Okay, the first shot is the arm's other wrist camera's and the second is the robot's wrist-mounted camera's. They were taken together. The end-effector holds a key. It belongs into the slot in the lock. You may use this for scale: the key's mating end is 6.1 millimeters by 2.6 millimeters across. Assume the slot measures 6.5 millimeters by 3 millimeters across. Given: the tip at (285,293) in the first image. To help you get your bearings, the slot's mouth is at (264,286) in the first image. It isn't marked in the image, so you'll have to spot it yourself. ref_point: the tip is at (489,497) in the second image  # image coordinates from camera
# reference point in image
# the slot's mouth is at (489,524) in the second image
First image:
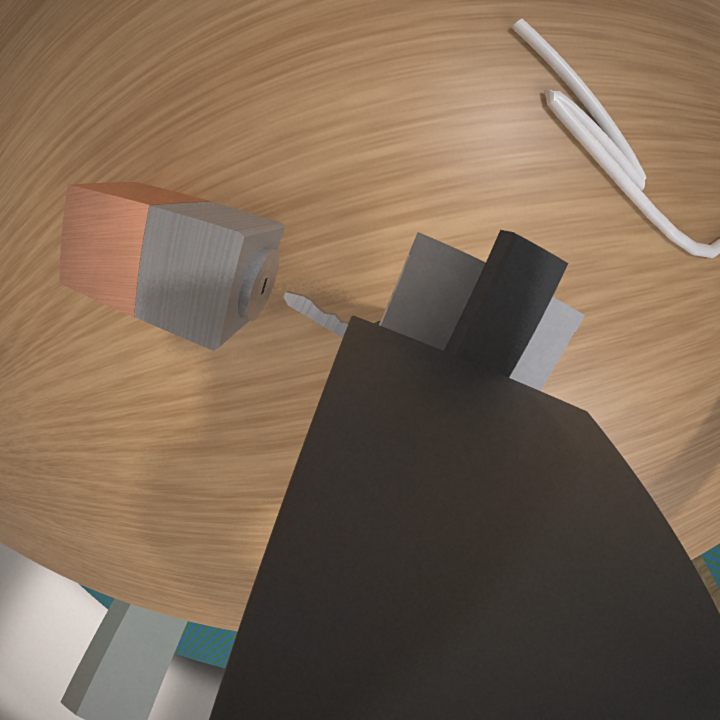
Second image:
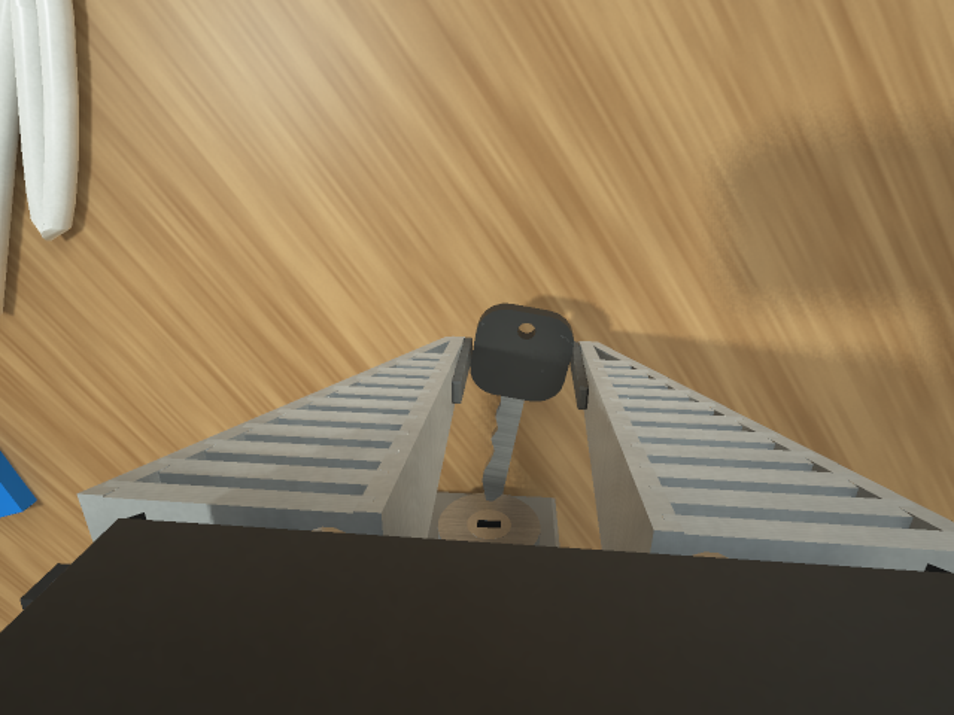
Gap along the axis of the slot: 8.7 mm
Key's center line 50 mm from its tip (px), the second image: (526,330)
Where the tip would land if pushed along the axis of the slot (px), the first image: (264,285)
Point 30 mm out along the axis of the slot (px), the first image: (339,313)
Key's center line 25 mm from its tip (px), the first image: (343,327)
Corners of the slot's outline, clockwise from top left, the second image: (477,519), (501,521), (500,528), (476,527)
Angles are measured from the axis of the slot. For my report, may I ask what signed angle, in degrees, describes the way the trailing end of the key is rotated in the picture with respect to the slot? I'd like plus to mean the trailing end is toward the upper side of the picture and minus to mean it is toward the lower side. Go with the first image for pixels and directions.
-10°
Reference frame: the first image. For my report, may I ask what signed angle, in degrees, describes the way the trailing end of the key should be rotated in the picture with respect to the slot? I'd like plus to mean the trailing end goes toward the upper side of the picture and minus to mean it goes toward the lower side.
+10°
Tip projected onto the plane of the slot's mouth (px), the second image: (489,523)
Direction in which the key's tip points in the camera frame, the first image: [-0.86, -0.51, -0.05]
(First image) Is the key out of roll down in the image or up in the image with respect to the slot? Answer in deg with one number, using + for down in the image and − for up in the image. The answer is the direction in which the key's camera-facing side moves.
-1
